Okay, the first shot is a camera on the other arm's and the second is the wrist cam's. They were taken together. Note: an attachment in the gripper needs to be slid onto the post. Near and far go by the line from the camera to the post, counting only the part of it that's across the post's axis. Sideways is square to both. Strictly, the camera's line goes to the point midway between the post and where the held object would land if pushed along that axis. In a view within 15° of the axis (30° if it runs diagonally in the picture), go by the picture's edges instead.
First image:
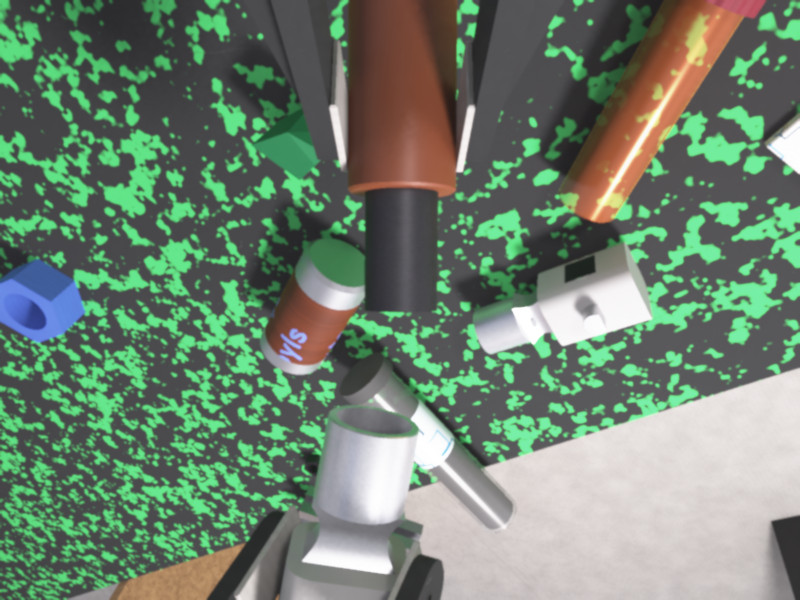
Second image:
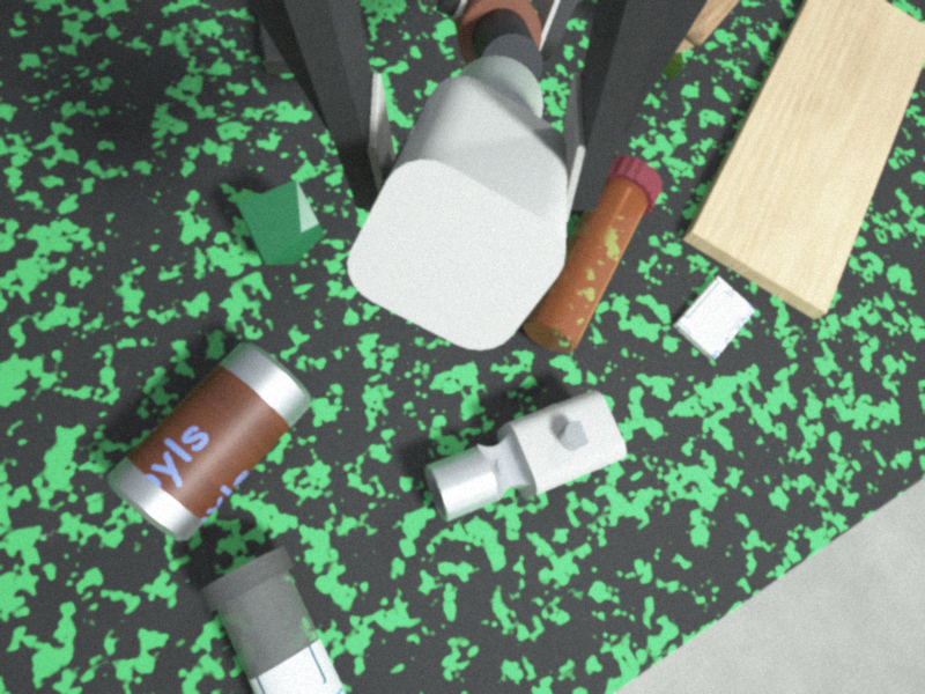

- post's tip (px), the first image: (401, 310)
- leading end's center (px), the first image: (374, 420)
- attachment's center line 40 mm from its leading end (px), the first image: (344, 580)
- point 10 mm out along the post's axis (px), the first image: (400, 354)
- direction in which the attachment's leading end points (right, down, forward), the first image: [0.19, -0.98, -0.10]
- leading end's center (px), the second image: (495, 104)
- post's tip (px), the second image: (511, 67)
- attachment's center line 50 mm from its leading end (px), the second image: (469, 201)
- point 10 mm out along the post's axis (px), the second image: (516, 80)
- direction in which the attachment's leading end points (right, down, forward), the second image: [0.12, -0.61, 0.79]
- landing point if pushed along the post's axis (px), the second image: (485, 68)
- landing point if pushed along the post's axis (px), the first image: (375, 309)

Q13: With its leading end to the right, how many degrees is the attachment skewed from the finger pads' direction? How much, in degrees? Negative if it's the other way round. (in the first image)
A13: +6

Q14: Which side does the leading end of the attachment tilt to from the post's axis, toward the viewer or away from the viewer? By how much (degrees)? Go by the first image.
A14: toward, 4°

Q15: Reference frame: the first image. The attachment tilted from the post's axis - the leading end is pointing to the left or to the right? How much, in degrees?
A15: right, 10°

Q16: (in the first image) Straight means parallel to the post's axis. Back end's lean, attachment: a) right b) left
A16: b

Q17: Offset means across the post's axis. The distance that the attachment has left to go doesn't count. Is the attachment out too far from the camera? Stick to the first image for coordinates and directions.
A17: Yes

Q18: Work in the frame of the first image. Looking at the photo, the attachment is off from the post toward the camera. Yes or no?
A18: No
